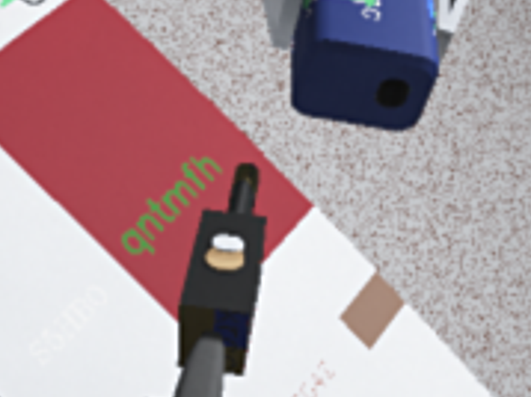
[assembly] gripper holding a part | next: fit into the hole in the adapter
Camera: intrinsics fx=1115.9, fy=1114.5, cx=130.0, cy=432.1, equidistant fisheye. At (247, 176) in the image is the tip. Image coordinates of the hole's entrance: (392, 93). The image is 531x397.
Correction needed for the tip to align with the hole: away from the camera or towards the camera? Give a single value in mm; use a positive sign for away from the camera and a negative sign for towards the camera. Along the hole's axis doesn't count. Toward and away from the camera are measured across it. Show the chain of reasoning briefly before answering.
Tip at (247, 176), hole at (392, 93)
Gap along the axis ≈ 9.0 mm
Pushed straight in, it lands at (250, 130)
Its miss has a component of 40.9 px away from the camera
Scale that way ≈ 4.5 px/mm
Offset = 40.9 / 4.5 = 9.1 mm
Answer: -9.1

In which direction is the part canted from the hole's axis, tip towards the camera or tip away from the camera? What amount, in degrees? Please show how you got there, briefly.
Tip at (247, 176)
30 mm back along its center line: (218, 310)
If it were straight, that would be at (235, 351)
The difference has a component of 32.9 px towards the camera
At about 4.0 px/mm, that's 32.9 / 4.0 = 8.2 mm
Its tail end leans asin(8.2 / 30) = 16° that way, so its tip points away from the camera
Answer: 16° away

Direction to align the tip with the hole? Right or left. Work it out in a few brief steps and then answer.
Tip at (247, 176), hole at (392, 93)
Gap along the axis ≈ 9.0 mm
Pushed straight in, it lands at (250, 130)
Its miss has a component of 142.2 px left
Scale that way ≈ 6.74 px/mm
Offset = 142.2 / 6.74 = 21.1 mm
Answer: right

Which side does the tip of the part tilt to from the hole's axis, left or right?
right

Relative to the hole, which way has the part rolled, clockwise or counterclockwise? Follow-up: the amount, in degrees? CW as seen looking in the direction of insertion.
Hard to tell from this view: somewhere between 17° clockwise and 12° counterclockwise. A closer look or another angle would help.

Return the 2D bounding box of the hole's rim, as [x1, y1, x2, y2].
[375, 79, 409, 107]

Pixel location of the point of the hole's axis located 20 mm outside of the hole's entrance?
(396, 201)

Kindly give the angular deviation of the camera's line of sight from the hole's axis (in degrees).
47
